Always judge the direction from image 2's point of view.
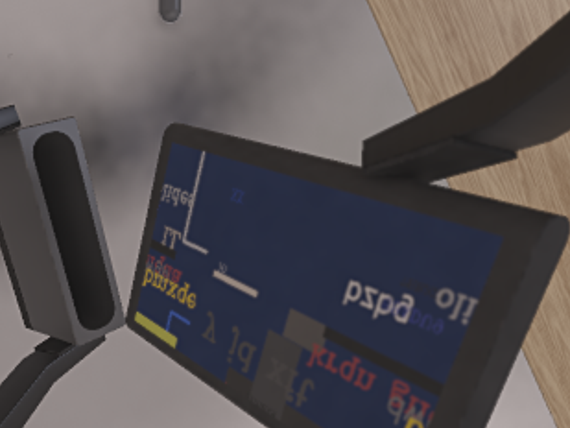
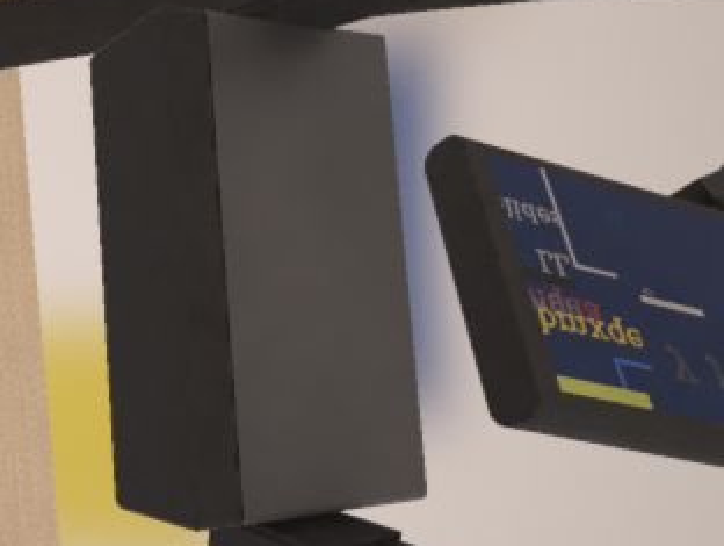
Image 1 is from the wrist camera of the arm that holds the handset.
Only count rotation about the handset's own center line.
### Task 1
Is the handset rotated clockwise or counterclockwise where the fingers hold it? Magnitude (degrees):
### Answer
clockwise, 2°
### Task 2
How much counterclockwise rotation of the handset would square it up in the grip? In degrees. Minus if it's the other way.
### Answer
2
